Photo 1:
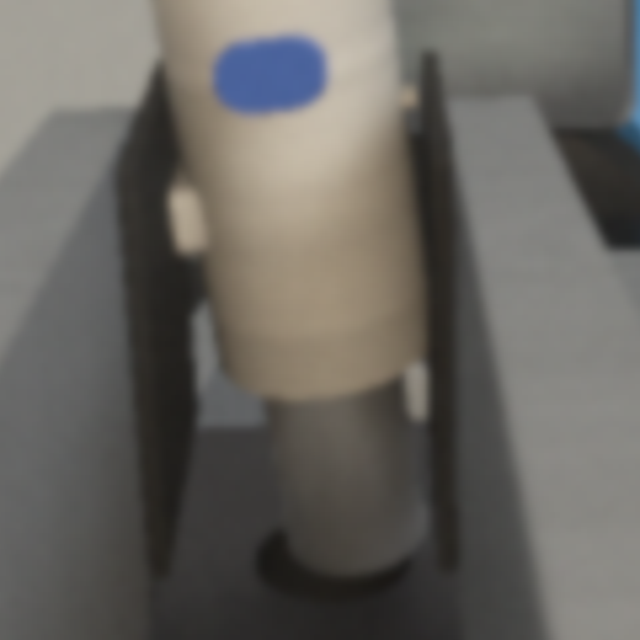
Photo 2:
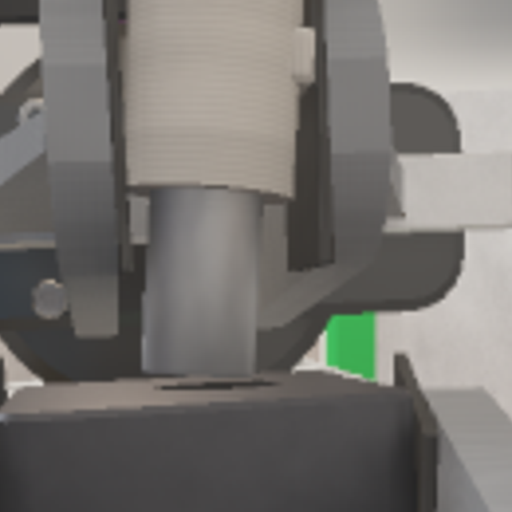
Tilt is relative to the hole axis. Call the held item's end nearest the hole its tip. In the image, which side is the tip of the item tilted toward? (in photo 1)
Right
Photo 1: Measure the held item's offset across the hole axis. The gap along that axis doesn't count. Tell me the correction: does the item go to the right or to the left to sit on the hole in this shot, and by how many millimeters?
To the left, 1.6 millimeters
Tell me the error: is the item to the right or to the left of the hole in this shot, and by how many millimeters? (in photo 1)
To the right, 1.6 millimeters
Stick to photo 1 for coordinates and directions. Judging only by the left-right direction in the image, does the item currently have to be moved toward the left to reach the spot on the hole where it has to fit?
Yes
